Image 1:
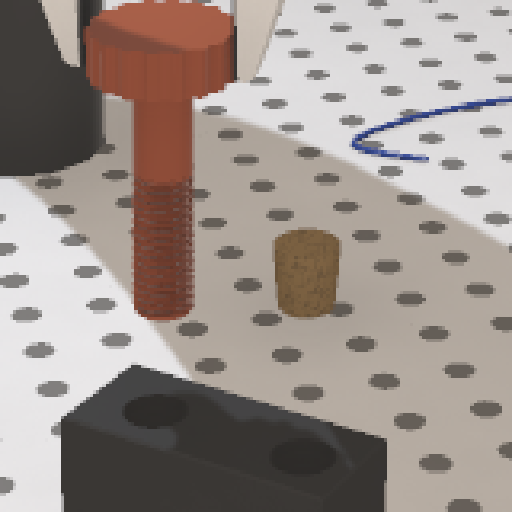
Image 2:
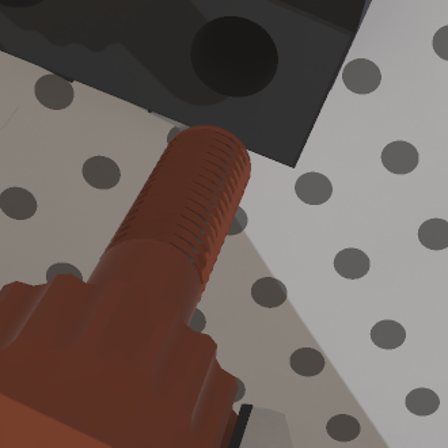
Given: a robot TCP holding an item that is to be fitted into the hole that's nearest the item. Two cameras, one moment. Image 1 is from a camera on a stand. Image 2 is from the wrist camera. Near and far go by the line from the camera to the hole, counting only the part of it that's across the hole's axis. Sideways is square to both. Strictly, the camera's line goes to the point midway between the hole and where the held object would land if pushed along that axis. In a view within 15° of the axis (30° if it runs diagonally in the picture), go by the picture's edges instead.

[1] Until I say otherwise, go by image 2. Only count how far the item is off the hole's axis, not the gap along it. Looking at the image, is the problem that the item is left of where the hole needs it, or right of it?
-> It's right of it.
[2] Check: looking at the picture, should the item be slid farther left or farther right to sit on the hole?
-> Farther left
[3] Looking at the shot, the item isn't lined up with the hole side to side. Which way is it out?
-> Right
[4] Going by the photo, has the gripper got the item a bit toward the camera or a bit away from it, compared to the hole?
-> A bit away from the camera, 10 mm.
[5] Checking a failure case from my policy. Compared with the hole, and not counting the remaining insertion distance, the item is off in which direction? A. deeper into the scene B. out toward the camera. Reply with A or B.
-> A
